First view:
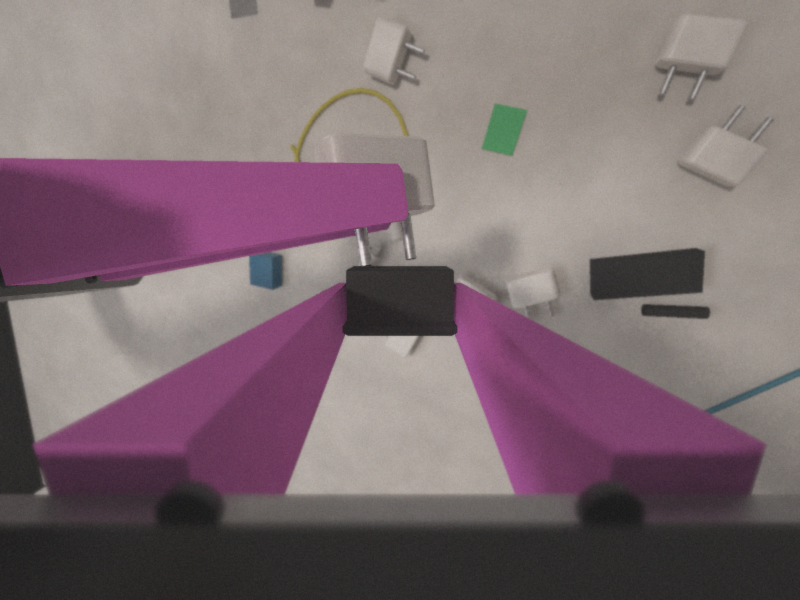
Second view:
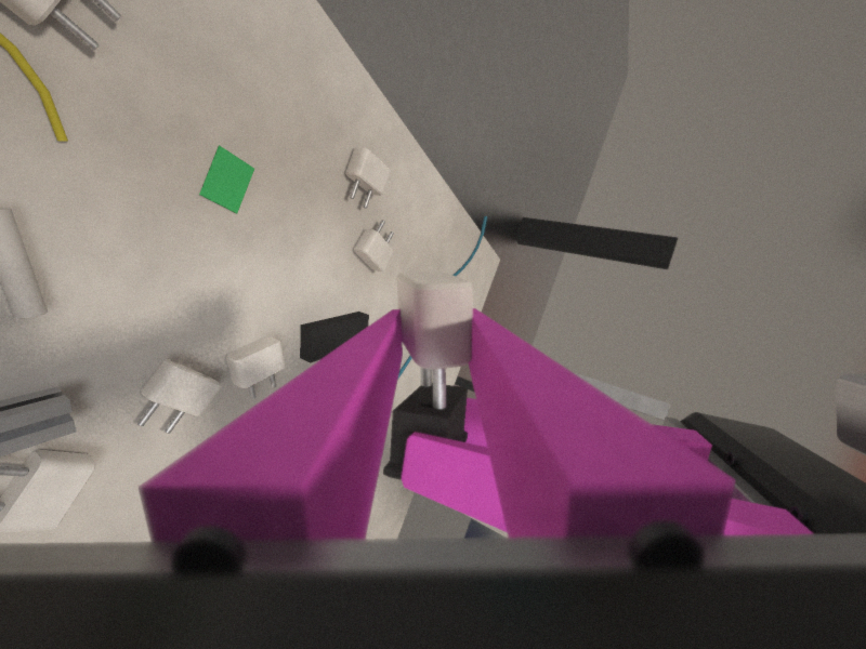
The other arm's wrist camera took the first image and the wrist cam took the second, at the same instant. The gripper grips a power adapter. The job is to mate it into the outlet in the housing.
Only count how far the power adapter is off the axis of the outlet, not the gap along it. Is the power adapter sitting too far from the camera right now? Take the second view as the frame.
No
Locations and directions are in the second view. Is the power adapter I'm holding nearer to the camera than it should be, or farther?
It's nearer than it should be.
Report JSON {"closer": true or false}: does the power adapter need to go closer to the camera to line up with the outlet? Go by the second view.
{"closer": false}
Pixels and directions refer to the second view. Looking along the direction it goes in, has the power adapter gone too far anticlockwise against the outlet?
Yes
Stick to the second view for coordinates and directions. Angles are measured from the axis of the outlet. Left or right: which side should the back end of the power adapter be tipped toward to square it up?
Right
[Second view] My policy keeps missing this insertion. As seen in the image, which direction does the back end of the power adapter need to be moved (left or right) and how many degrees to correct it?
Right, 5 degrees
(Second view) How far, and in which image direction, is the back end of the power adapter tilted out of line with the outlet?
5° to the left
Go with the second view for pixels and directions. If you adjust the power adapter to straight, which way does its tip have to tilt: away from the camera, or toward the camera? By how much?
Toward the camera, 7 degrees
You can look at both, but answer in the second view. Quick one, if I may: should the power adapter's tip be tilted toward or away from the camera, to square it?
Toward
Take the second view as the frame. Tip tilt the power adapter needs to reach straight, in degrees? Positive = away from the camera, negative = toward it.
-7°
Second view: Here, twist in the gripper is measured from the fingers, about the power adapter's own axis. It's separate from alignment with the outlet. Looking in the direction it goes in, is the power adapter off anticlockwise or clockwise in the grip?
anticlockwise
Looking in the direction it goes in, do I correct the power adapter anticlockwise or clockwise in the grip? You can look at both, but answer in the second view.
clockwise
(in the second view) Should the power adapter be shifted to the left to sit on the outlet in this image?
No
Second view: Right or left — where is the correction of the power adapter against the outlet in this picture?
Right
